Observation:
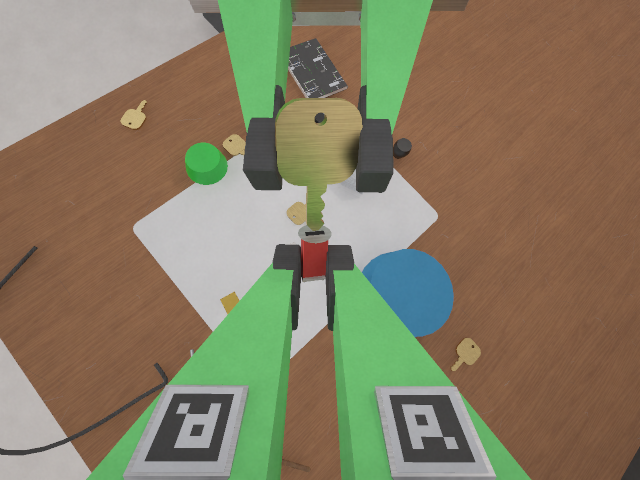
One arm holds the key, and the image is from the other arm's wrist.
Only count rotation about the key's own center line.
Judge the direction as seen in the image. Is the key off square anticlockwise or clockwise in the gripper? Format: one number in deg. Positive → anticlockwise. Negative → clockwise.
16
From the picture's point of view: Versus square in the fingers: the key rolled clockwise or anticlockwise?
anticlockwise
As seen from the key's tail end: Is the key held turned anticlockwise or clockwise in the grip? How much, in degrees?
anticlockwise, 16 deg
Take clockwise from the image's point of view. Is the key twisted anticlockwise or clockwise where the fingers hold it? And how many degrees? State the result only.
anticlockwise, 16 deg
